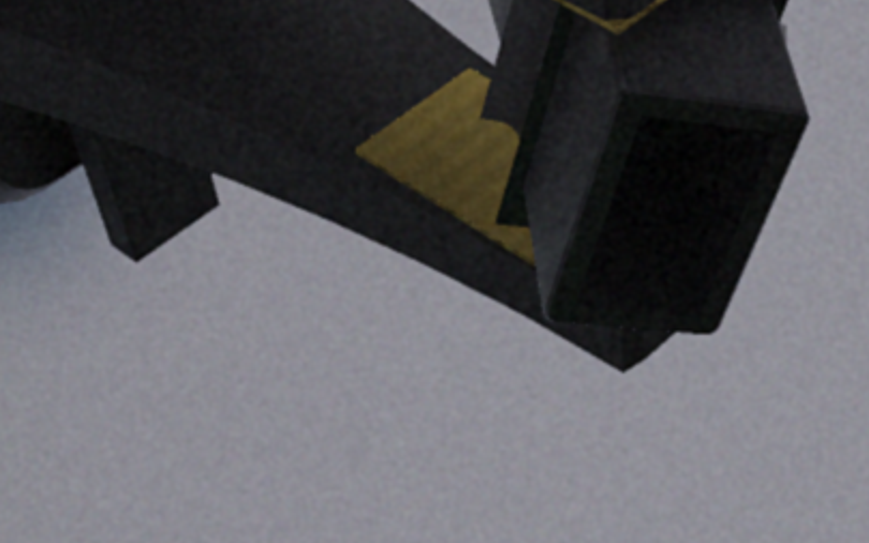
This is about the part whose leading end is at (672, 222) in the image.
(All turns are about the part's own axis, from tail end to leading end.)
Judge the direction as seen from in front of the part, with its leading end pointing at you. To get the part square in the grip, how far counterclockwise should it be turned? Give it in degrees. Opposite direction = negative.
18

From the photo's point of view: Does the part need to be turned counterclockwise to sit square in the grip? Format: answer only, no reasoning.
Yes

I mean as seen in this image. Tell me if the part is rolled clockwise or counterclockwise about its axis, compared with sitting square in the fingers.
Clockwise

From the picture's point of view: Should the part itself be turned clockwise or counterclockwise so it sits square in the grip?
Counterclockwise
